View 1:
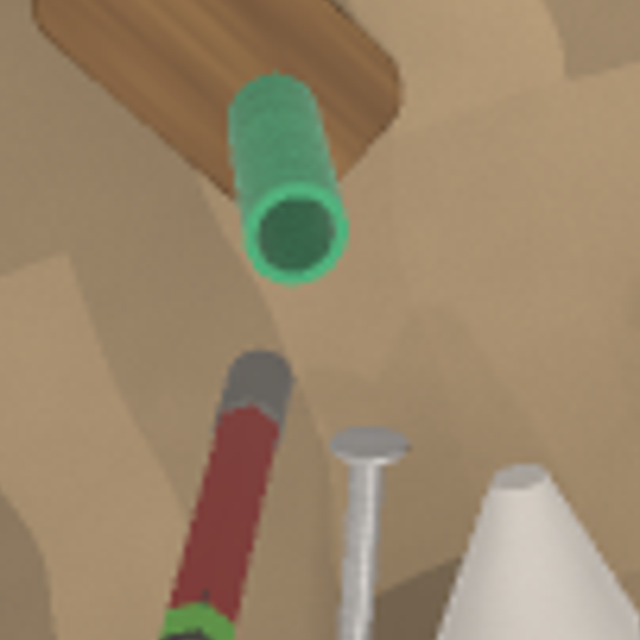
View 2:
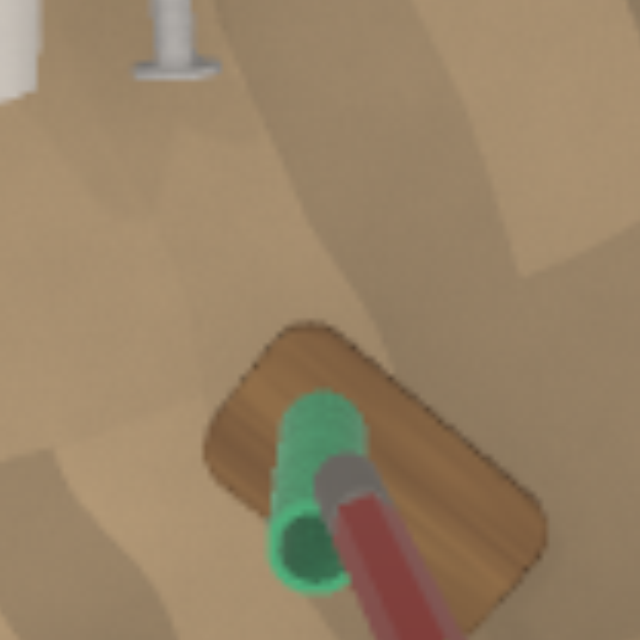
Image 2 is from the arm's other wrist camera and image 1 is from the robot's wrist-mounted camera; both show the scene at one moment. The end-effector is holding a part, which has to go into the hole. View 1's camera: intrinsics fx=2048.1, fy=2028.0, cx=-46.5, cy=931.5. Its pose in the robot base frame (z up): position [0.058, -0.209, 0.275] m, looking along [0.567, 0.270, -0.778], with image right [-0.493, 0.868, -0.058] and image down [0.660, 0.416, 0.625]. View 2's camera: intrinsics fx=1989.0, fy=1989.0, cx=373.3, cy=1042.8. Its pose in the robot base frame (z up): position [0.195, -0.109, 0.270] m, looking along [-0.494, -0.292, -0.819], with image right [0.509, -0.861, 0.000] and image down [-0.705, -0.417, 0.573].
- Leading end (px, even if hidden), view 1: (261, 376)
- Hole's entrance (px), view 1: (296, 234)
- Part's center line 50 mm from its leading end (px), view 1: (203, 606)
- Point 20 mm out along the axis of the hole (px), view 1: (309, 303)
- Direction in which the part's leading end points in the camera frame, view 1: [0.22, -0.63, 0.74]
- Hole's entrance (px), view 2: (315, 548)
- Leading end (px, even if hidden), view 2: (344, 483)
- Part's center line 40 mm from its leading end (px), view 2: (409, 619)
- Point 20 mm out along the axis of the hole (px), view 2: (310, 616)
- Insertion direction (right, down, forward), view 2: [0.00, -0.57, 0.82]
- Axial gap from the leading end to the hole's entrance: 12 mm
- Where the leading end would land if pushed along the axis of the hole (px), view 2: (345, 448)
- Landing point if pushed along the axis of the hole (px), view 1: (255, 335)
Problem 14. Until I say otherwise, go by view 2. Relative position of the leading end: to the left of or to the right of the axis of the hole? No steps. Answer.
Right
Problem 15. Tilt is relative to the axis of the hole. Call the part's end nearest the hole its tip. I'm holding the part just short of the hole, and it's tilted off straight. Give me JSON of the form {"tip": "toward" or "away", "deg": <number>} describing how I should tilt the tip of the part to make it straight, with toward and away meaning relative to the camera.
{"tip": "toward", "deg": 2}
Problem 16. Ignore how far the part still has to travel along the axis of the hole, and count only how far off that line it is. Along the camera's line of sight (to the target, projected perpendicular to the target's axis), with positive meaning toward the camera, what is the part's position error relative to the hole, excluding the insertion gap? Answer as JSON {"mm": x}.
{"mm": 12}
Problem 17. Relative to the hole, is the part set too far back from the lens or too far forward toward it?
Too far forward toward the lens, 12 mm.
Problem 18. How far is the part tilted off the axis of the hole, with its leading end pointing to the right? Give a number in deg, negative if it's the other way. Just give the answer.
-9
